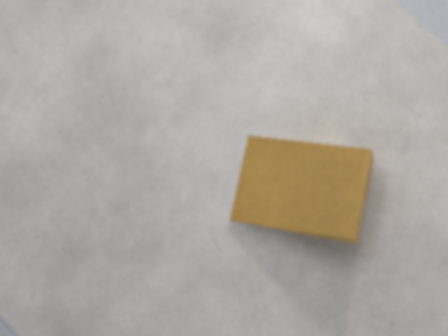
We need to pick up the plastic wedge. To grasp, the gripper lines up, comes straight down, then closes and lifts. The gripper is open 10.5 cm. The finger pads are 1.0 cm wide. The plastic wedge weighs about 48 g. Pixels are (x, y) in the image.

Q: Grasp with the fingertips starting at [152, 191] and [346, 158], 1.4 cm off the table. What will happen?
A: A finger hits the plastic wedge on the way in.
